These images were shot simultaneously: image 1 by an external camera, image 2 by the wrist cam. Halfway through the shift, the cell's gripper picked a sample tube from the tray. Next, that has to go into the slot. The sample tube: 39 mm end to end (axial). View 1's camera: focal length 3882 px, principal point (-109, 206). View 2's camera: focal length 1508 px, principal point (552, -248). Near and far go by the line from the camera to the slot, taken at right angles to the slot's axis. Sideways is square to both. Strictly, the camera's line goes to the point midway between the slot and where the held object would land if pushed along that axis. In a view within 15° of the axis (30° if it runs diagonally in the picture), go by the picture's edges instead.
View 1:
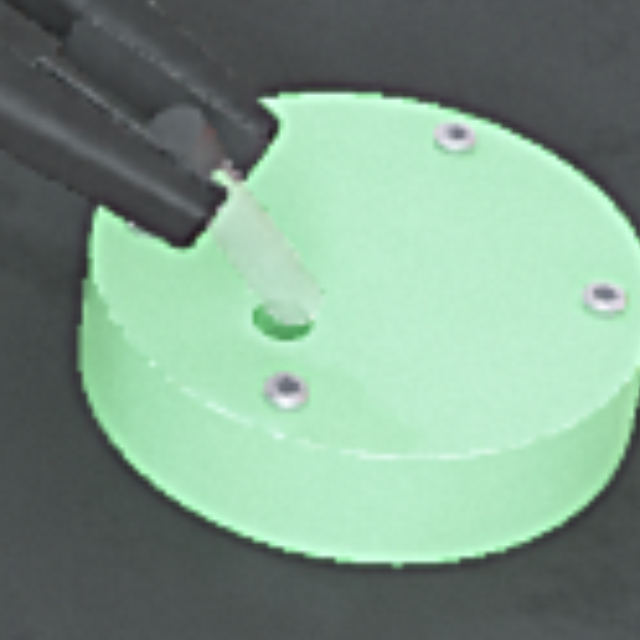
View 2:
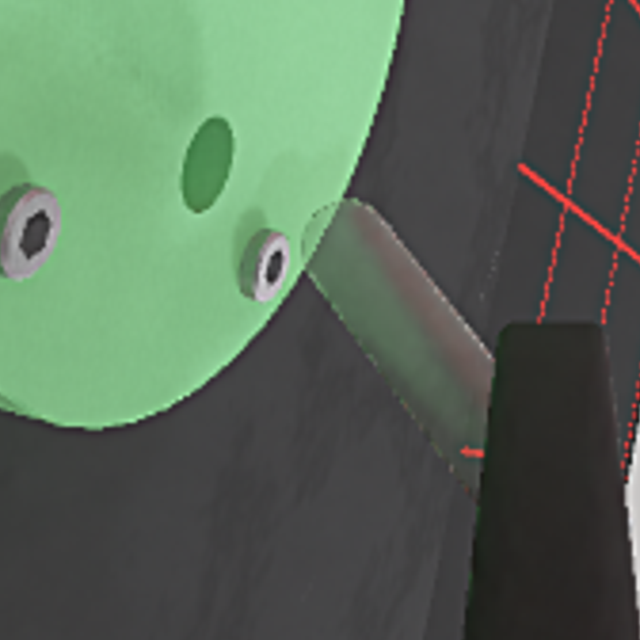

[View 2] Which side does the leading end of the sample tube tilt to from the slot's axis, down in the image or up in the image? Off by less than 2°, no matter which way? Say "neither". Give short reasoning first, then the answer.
Leading end at (322, 215)
20 mm back along its center line: (445, 377)
If it were straight, that would be at (523, 258)
The difference has a component of 131.0 px down in the image
At about 12.3 px/mm, that's 131.0 / 12.3 = 10.7 mm
Its back end leans asin(10.7 / 20) = 32° that way, so its leading end points up in the image
Final answer: up
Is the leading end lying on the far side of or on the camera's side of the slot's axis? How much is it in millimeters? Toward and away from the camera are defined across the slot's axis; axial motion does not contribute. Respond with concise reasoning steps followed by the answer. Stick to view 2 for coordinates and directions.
View 2: leading end at (322, 215), slot at (208, 164)
View 1: leading end at (305, 313), slot at (283, 320)
Let g be the gap along the axis, d the offset away from view 2's camera, and s the offset downward in view 2
s ≈ 2.4 mm
In view 2 it looks 11.4 mm out along the axis: 0.87 g + 0.49 d = 11.4
In view 1 it looks 1.3 mm out along the axis: 0.76 g - 0.52 d - 0.38 s = 1.3
Solving: g = 8.5 mm, d = 8.2 mm
Final answer: 8.2 mm to the far side
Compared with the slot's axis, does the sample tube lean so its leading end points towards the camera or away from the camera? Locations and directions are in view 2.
away
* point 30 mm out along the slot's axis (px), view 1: (309, 152)
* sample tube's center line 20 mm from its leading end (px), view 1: (237, 223)
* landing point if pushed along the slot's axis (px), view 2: (243, 198)
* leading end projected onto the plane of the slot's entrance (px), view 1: (298, 360)
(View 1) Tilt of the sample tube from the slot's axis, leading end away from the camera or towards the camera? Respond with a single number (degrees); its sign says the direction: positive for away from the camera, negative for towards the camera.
11
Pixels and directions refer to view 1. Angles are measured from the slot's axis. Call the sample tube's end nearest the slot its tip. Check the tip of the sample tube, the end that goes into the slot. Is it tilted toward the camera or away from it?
Away from it
